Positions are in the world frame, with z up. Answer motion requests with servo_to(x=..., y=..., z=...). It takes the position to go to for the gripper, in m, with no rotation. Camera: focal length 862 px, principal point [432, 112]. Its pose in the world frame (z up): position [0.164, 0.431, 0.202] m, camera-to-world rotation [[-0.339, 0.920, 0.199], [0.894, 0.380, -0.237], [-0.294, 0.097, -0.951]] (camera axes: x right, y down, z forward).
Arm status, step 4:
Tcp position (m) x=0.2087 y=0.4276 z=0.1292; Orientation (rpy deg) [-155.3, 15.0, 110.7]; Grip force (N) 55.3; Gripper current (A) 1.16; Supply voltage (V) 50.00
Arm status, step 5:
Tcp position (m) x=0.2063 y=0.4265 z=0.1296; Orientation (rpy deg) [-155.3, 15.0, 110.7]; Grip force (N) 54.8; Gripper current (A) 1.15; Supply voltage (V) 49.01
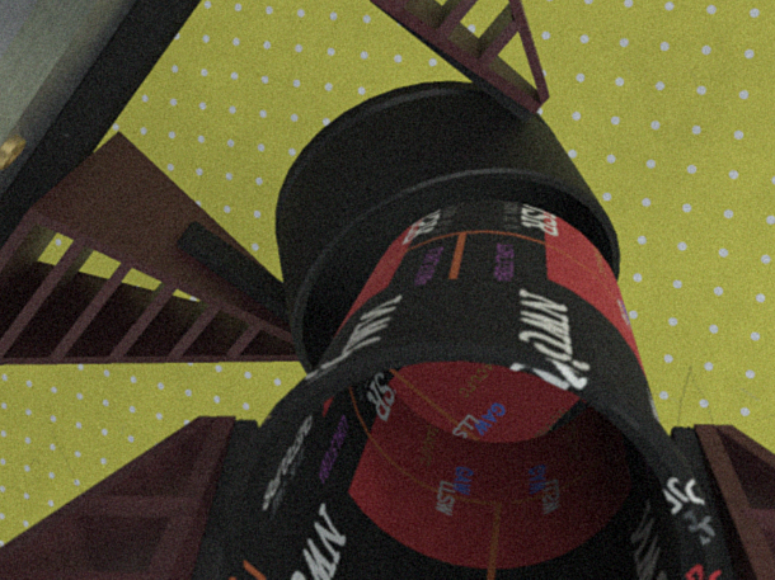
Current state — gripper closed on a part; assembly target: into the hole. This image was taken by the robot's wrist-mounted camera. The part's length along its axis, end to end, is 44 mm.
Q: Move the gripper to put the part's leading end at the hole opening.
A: servo_to(x=0.2115, y=0.4205, z=0.1160)
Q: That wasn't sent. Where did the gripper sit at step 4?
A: x=0.2087 y=0.4276 z=0.1292
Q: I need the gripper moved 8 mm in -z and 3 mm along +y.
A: servo_to(x=0.2063, y=0.4295, z=0.1216)
